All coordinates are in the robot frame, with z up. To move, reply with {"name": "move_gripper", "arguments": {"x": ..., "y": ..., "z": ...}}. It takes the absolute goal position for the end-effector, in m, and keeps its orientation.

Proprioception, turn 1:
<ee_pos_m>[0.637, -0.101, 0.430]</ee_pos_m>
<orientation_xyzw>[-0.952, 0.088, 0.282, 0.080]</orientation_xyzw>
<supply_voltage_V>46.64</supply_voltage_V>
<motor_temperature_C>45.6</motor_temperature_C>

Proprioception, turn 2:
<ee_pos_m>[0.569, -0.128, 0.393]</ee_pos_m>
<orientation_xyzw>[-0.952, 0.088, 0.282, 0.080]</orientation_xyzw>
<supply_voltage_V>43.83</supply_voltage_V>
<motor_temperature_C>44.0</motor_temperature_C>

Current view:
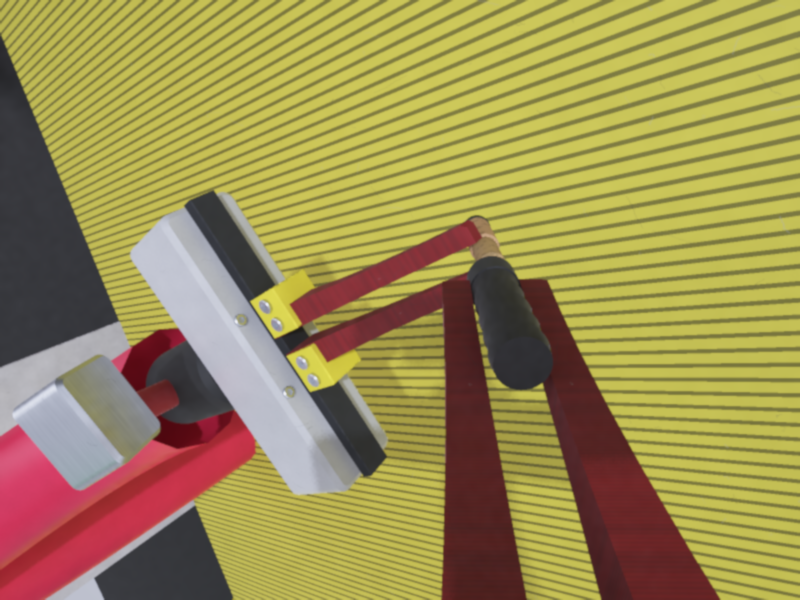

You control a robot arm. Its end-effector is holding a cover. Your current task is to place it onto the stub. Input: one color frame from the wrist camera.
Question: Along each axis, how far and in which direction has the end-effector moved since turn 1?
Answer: [-0.068, -0.027, -0.037]
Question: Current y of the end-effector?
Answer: -0.128 m
